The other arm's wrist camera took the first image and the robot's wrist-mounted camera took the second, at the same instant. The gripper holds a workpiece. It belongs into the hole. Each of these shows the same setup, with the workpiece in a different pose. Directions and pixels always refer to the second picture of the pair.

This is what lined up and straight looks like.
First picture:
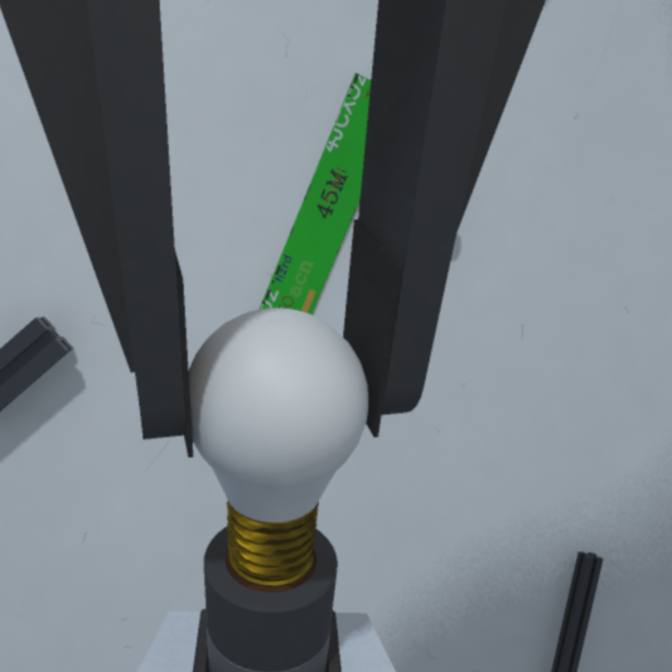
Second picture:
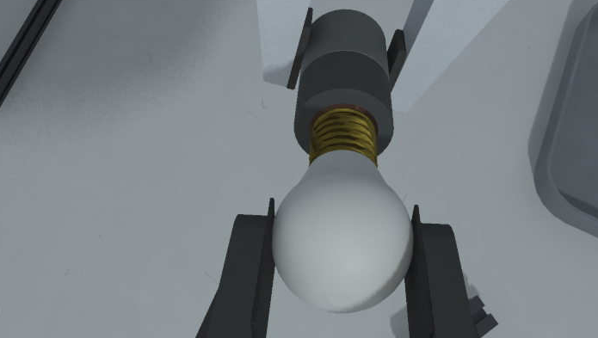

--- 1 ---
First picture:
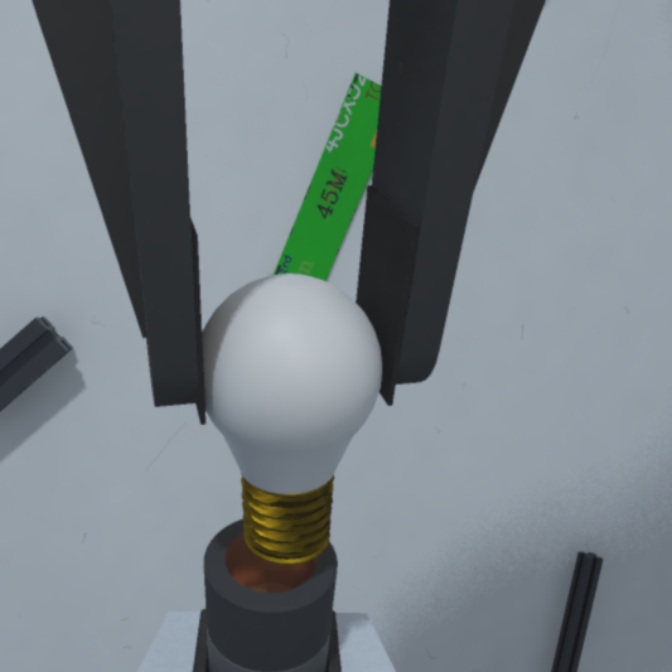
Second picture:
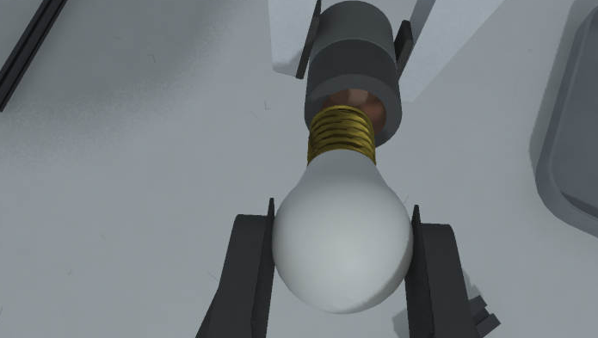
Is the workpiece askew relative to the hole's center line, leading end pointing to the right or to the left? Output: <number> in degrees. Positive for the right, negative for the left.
-1
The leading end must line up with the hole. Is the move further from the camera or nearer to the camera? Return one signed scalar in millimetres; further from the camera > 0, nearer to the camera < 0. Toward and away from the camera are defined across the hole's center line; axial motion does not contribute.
0
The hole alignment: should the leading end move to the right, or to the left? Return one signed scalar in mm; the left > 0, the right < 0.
-2
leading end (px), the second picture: (341, 127)
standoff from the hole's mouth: 4 mm

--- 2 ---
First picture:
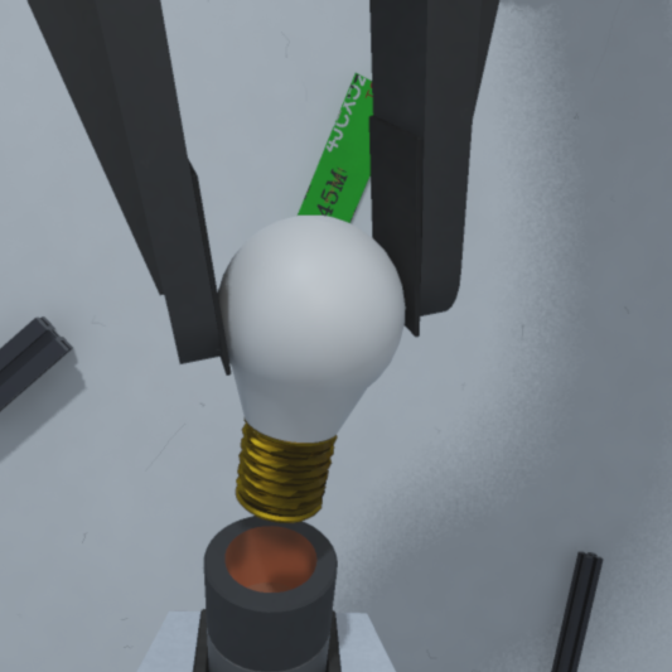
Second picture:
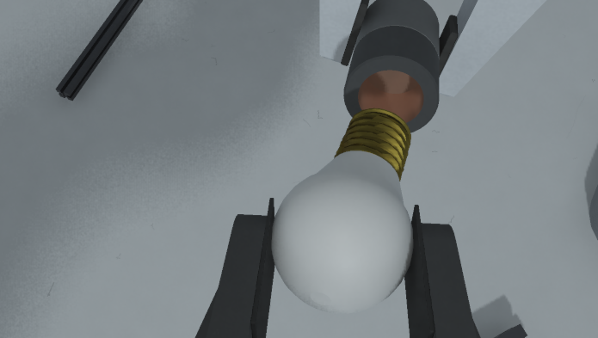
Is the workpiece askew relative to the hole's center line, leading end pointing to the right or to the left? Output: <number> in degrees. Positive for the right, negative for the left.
8
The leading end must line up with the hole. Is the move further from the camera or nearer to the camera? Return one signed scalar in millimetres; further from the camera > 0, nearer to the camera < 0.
-1
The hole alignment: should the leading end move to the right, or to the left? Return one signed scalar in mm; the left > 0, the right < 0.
-1
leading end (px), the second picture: (380, 132)
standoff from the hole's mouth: 9 mm

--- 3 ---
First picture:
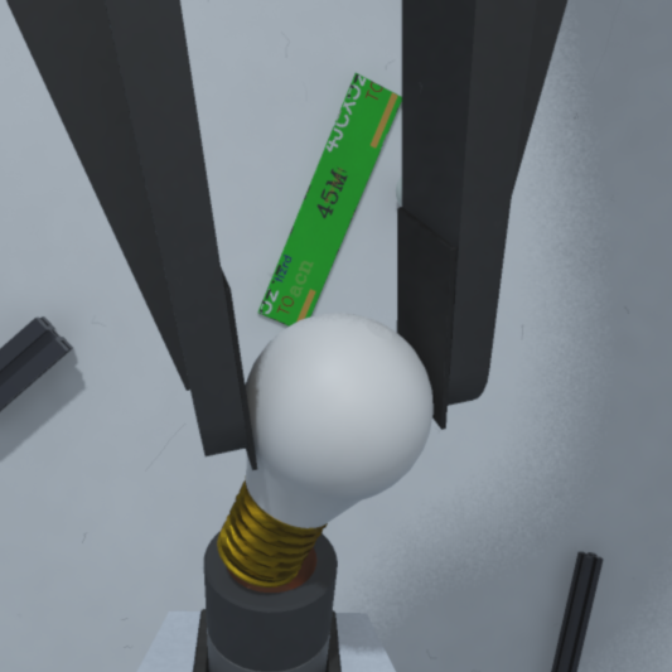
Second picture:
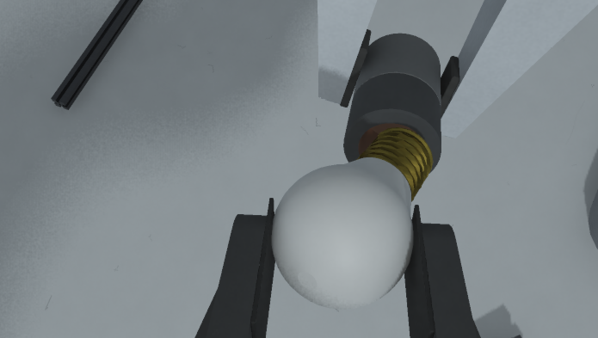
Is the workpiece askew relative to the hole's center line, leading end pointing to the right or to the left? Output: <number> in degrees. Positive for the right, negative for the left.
19
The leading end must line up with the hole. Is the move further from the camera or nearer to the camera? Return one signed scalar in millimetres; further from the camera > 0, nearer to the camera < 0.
1
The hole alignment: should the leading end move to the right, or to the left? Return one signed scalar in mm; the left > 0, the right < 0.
2
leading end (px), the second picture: (403, 154)
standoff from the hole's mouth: 2 mm
